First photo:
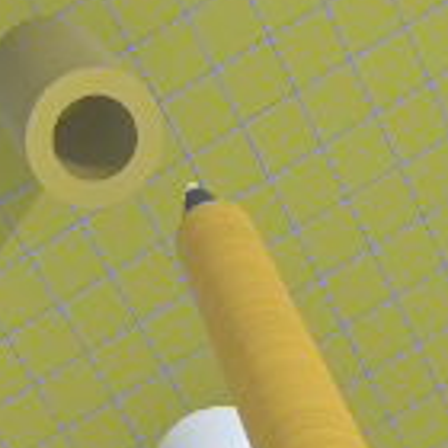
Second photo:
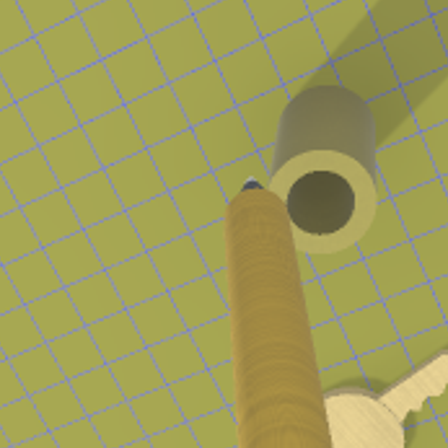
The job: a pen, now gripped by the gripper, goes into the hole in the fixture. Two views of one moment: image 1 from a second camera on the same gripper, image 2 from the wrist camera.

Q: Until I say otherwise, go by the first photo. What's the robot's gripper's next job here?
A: Tilt the pen's tail end 6° right and 3° up in the image, pivoting on its leading end. Move the pen 11.6 mm left and 5.3 mm up in the image. Then push it straight in.
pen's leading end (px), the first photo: [191, 185]
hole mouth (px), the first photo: [95, 138]
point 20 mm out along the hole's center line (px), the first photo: [126, 176]
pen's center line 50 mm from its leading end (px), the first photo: [255, 331]
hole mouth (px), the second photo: [320, 203]
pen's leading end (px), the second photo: [250, 179]
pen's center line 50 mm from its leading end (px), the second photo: [264, 288]
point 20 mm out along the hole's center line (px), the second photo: [317, 248]
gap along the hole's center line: 5.8 mm
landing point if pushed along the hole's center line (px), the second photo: [253, 168]
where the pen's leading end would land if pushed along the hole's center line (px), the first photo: [180, 174]
